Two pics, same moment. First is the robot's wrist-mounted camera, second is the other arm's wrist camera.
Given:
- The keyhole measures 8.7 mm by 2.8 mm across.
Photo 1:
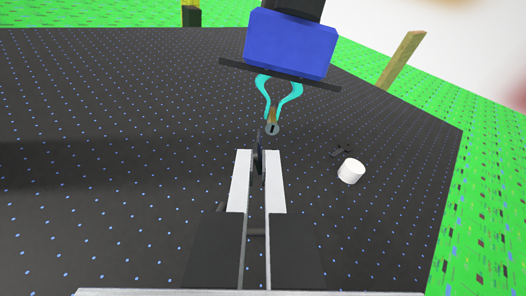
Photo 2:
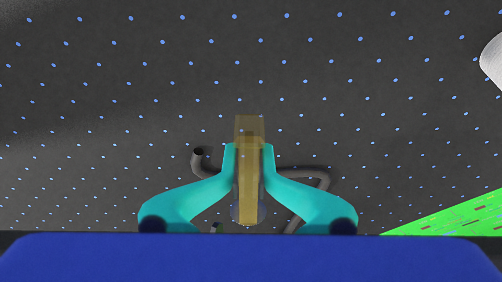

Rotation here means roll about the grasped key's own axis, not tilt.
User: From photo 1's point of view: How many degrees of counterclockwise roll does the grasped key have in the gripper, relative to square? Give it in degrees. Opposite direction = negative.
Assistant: +14
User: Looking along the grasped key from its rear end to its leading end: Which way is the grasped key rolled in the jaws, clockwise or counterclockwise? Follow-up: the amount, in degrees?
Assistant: counterclockwise, 14°
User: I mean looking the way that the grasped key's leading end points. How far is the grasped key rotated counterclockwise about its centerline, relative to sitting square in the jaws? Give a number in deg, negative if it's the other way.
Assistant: +14
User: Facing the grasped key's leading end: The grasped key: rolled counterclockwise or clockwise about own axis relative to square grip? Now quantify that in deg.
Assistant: clockwise, 14°
